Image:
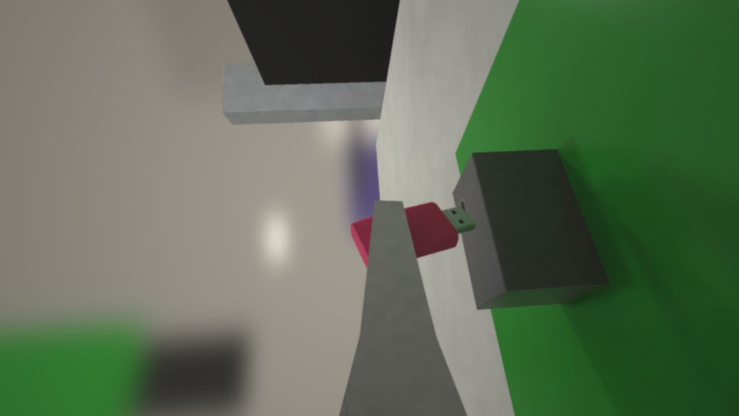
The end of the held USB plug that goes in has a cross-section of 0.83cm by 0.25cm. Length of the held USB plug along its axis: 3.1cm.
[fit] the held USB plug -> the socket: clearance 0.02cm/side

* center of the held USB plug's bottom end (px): [466, 217]
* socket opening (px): [464, 213]
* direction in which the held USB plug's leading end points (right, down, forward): [0.93, -0.21, 0.31]
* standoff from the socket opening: 5.4 mm
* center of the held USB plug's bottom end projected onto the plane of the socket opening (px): [486, 216]
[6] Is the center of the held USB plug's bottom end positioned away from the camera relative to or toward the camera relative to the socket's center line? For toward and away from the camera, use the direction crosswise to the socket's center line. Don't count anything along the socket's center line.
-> toward
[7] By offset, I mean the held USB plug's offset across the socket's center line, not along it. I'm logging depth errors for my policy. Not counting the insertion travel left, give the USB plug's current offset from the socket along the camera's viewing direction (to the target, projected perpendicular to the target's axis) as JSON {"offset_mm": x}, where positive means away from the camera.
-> {"offset_mm": -17.7}
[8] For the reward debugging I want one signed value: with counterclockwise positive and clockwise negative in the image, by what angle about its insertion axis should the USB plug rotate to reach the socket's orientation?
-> -19.6°
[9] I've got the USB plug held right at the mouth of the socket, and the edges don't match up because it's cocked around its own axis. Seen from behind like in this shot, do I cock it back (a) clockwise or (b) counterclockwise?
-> a
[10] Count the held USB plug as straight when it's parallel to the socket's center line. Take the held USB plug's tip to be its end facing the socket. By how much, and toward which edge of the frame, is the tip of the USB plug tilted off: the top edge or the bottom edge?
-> 9.8° toward the top edge
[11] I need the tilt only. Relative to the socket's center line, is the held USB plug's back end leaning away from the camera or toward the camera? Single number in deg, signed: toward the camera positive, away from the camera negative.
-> 13.9
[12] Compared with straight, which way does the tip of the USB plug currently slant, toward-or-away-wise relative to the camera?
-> Away from the camera
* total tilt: 16.9 degrees
